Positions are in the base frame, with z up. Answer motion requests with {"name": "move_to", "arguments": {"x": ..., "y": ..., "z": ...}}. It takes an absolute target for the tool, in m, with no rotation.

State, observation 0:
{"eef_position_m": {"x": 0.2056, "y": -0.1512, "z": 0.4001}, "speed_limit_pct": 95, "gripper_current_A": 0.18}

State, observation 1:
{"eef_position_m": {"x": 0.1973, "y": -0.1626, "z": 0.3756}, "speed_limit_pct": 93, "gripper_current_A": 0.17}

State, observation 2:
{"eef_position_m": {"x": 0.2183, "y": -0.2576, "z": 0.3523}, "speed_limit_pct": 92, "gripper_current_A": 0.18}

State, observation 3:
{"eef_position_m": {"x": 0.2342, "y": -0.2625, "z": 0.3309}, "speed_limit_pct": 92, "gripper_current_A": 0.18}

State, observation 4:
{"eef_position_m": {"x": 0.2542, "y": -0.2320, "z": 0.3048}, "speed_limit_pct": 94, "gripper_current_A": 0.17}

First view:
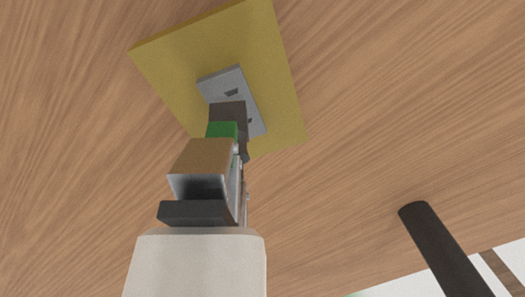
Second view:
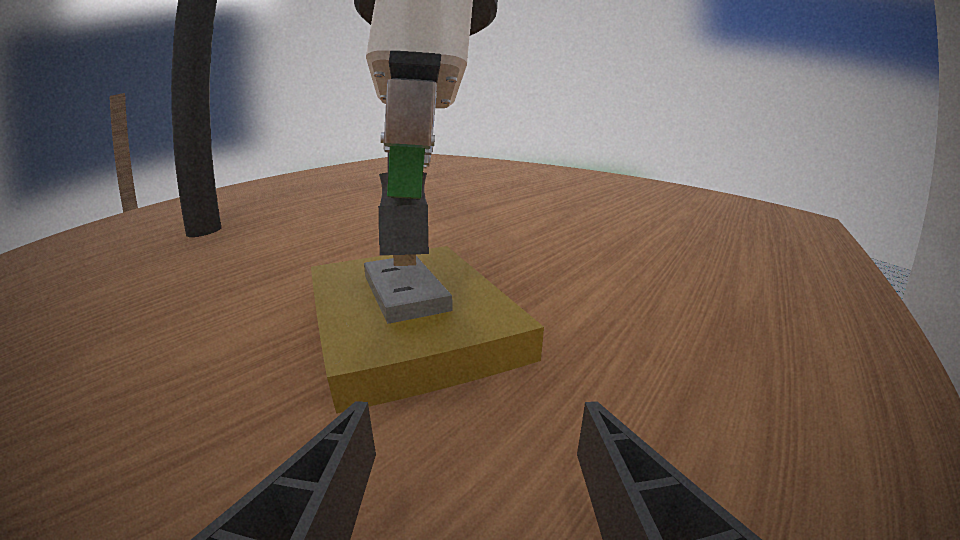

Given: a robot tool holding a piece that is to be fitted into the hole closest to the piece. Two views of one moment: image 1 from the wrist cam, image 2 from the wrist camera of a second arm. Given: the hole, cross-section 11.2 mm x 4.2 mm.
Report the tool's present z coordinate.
0.3048 m
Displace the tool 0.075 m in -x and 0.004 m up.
{"name": "move_to", "arguments": {"x": 0.1792, "y": -0.2320, "z": 0.3088}}
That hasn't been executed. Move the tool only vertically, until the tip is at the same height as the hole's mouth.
{"name": "move_to", "arguments": {"x": 0.2542, "y": -0.2320, "z": 0.2927}}
